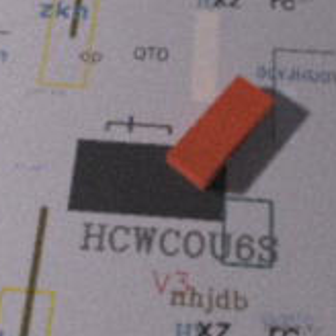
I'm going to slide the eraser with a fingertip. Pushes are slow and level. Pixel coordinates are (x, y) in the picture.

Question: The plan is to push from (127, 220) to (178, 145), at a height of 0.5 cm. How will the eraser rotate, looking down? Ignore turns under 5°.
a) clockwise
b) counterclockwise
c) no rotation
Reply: a
